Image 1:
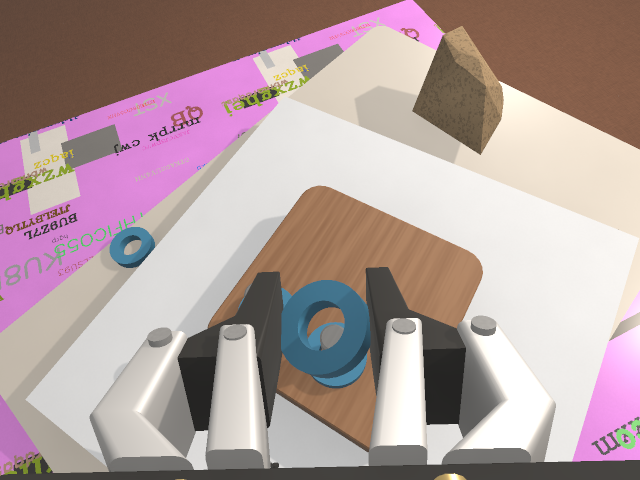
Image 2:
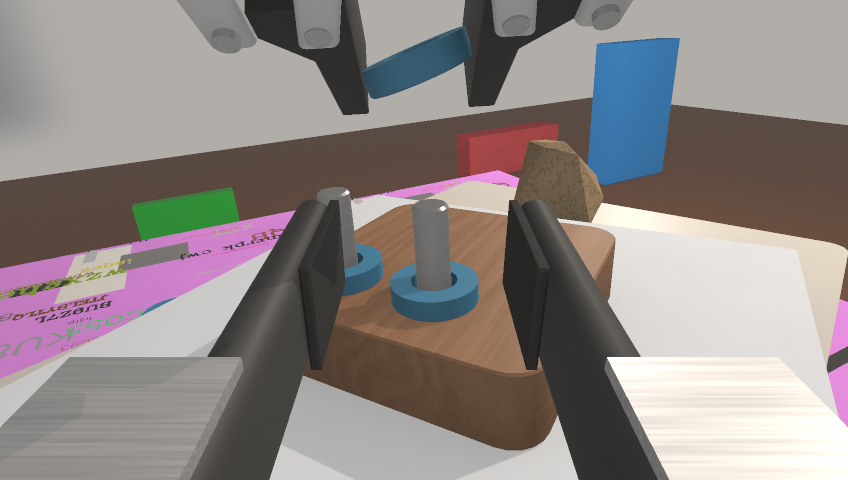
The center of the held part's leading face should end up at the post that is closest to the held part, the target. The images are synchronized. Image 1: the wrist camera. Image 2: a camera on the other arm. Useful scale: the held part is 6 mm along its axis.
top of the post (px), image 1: [333, 337]
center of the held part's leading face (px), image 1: [329, 330]
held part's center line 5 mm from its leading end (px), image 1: [322, 325]
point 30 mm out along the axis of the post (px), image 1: [330, 307]
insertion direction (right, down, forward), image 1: [0.06, 0.47, 0.88]
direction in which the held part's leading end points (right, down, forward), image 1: [0.38, 0.42, 0.82]
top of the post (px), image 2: [429, 204]
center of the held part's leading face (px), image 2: [421, 76]
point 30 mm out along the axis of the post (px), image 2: [422, 80]
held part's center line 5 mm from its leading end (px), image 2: [412, 53]
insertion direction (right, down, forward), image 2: [0.06, 0.92, 0.39]
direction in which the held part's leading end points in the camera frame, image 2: [0.38, 0.84, 0.38]
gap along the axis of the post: 31.6 mm
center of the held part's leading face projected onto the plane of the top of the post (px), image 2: [429, 213]
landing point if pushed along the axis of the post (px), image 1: [333, 358]
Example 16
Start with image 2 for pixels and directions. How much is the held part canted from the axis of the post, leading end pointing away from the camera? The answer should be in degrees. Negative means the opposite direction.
1
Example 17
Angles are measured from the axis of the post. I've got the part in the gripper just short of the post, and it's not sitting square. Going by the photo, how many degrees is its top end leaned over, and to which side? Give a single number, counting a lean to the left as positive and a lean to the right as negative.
19°
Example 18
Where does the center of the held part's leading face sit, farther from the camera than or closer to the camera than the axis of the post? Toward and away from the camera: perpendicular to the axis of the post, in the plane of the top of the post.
closer
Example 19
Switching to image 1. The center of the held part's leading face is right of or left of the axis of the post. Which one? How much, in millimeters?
0.2 mm left
